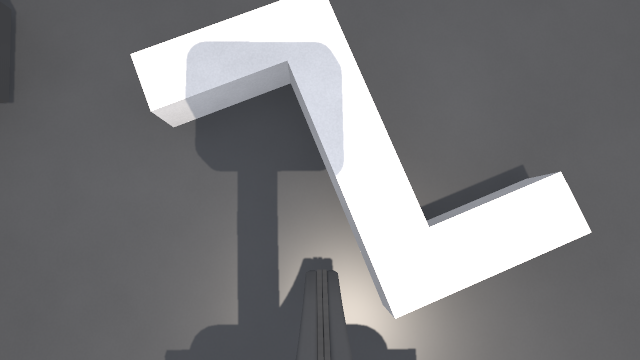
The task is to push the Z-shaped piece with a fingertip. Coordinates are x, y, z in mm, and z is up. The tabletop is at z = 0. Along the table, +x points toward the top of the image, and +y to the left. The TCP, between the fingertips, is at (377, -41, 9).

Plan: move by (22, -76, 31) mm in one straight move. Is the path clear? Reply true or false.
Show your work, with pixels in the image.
Path of the gripper's tip: (321, 275) to (583, 212)
Height above the table: 9 mm to 40 mm
After 13 mm, a finger hits the Z-shaped piece at (372, 265).
Answer: false

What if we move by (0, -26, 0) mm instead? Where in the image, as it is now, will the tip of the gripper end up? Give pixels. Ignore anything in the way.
(392, 275)
